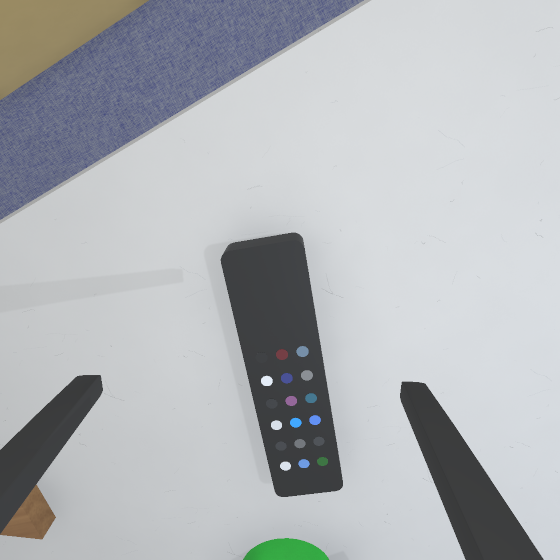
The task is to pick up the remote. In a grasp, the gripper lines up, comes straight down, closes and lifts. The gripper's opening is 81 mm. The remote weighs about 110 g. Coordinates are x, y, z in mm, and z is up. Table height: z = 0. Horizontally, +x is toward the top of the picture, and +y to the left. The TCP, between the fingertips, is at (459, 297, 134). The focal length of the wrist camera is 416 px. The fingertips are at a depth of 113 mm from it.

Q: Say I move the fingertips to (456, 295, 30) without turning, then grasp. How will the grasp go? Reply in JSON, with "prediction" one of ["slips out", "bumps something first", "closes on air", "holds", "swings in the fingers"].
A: {"prediction": "closes on air"}

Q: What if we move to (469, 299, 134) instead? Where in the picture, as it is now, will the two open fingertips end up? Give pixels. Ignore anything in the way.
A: (89, 352) and (396, 358)

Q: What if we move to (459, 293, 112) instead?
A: (145, 344) and (397, 349)

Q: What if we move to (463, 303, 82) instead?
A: (143, 299) and (352, 302)
